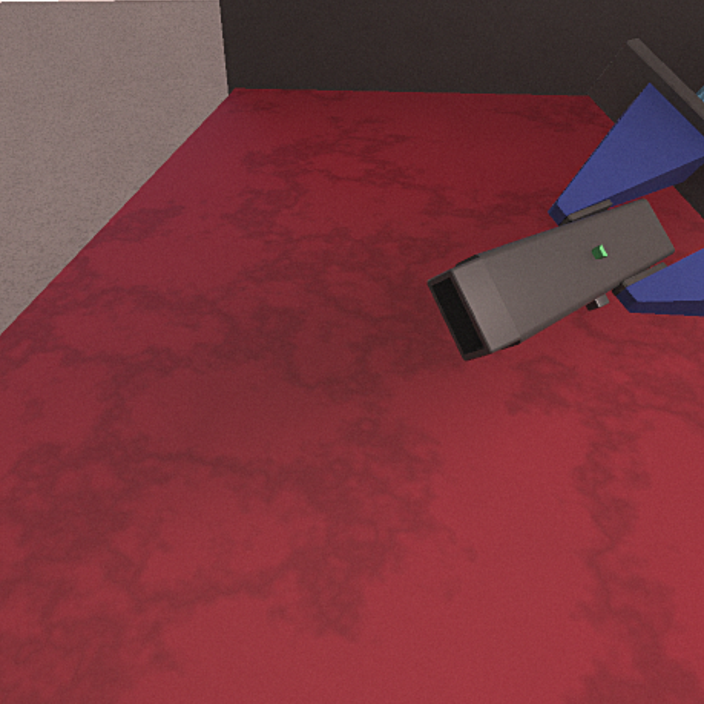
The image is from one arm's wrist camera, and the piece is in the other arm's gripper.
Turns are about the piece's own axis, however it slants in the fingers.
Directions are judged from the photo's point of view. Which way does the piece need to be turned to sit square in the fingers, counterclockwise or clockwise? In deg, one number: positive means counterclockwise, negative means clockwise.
16
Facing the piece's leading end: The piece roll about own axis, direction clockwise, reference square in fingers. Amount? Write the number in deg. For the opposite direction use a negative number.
16
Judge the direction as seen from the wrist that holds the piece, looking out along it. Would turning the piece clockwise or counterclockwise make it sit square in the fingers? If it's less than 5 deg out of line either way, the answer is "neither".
clockwise
